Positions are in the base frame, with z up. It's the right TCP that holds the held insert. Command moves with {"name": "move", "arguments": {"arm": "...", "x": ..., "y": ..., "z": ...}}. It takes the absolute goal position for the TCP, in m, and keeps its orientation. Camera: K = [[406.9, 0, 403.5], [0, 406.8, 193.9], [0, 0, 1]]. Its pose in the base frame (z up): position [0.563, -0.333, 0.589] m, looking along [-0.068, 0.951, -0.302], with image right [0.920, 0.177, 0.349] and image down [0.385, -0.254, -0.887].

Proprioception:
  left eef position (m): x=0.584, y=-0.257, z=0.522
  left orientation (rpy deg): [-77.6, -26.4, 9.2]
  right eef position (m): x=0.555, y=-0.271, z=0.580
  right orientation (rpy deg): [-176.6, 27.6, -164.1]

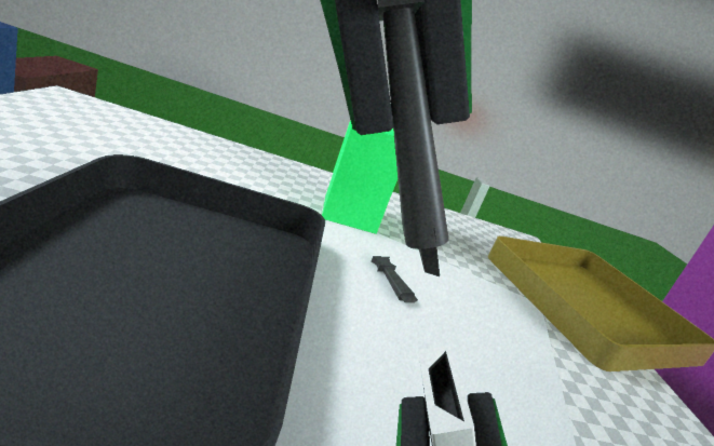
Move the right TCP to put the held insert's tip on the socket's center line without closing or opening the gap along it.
{"name": "move", "arguments": {"arm": "right", "x": 0.555, "y": -0.270, "z": 0.580}}
